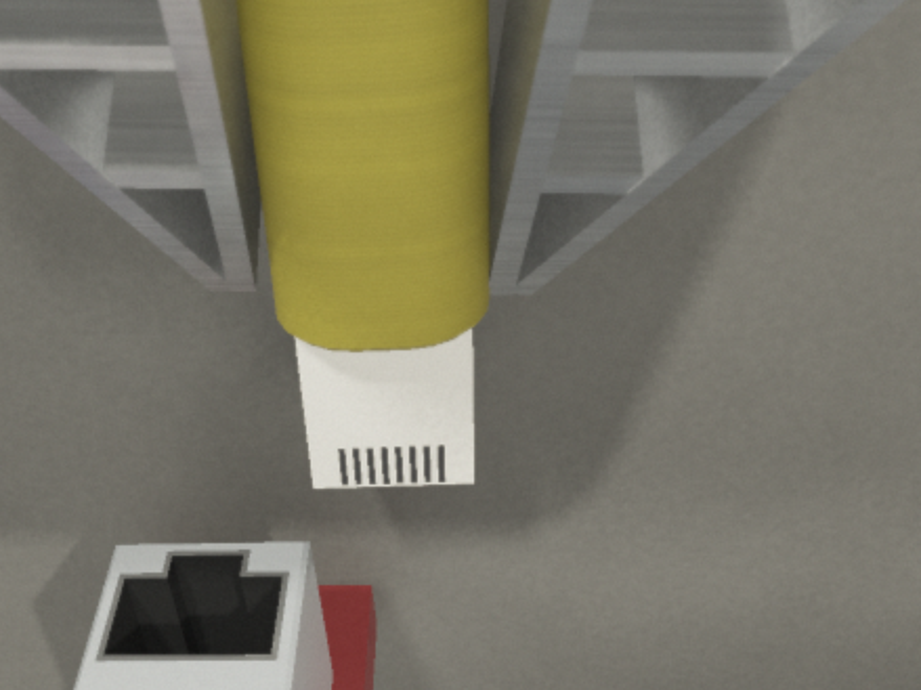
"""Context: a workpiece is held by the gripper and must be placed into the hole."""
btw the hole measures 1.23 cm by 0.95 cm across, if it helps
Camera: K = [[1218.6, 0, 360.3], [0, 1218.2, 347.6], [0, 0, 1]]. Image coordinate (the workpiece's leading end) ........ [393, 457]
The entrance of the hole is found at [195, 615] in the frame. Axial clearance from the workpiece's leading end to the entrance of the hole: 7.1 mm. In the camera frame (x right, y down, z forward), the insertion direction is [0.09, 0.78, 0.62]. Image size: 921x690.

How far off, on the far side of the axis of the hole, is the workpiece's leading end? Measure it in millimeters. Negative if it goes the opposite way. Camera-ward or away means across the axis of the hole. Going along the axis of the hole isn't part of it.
5.0
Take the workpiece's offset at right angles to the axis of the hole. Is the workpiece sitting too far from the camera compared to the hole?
Yes
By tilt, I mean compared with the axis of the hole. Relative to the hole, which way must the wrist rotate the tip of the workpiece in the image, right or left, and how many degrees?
Right, 2 degrees
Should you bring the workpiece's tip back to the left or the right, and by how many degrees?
The right, 2°
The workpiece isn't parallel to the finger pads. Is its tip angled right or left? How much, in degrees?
right, 4 degrees
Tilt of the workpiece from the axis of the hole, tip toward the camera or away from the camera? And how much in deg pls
toward, 1 degree
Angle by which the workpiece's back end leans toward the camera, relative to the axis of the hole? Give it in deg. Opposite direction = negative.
-1
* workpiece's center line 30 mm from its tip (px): [369, 82]
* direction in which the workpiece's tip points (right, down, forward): [0.07, 0.80, 0.60]
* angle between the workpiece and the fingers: 29 degrees
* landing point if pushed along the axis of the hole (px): [400, 523]
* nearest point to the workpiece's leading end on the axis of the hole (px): [177, 549]
